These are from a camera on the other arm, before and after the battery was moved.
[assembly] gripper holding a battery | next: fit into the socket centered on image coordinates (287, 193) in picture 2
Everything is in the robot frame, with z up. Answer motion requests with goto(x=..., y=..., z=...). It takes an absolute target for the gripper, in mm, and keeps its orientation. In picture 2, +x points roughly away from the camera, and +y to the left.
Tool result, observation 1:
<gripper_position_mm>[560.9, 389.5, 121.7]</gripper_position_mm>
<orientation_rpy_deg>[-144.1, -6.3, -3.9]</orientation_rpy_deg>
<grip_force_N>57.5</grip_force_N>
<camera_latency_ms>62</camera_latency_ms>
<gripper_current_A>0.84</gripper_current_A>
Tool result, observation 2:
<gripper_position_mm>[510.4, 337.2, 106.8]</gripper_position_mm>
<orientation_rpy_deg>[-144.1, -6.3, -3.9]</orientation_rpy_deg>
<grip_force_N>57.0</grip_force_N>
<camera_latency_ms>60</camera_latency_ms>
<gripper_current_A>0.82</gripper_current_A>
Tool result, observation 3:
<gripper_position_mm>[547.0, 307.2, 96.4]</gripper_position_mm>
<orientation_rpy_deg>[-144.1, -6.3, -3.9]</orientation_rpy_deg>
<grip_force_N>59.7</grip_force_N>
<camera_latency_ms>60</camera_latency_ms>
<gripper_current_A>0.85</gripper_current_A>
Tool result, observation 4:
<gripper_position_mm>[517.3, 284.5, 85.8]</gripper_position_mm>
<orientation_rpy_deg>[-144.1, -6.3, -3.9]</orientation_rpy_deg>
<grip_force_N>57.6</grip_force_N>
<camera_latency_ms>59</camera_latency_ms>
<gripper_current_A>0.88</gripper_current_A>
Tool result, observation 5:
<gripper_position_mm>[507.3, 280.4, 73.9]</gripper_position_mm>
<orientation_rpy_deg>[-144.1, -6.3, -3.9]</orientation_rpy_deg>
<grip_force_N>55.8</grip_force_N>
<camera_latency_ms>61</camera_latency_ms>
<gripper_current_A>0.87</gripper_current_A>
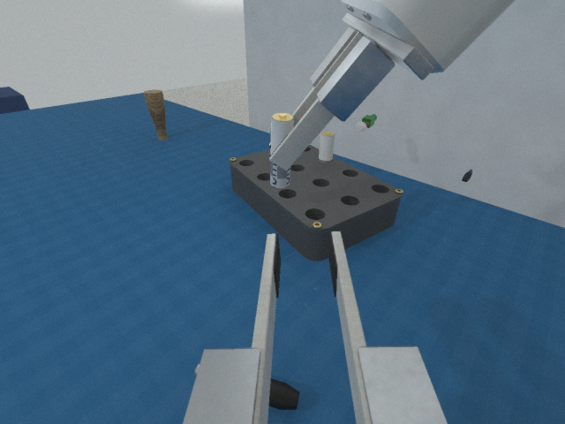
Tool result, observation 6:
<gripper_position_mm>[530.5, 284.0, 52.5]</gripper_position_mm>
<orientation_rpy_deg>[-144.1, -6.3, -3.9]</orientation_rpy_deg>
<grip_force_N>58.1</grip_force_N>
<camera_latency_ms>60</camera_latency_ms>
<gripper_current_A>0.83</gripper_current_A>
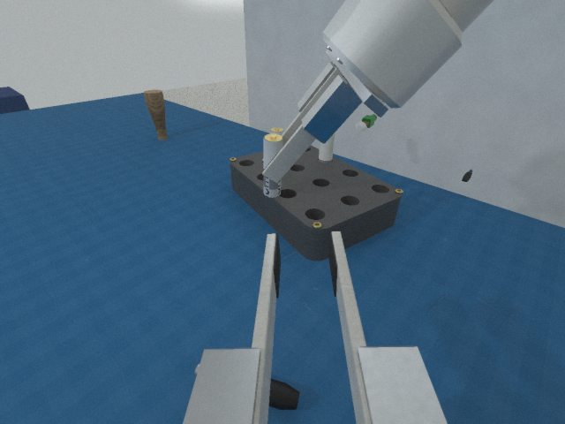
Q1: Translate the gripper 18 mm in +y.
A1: goto(x=530.5, y=302.0, z=52.5)
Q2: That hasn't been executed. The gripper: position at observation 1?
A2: [560.9, 389.5, 121.7]
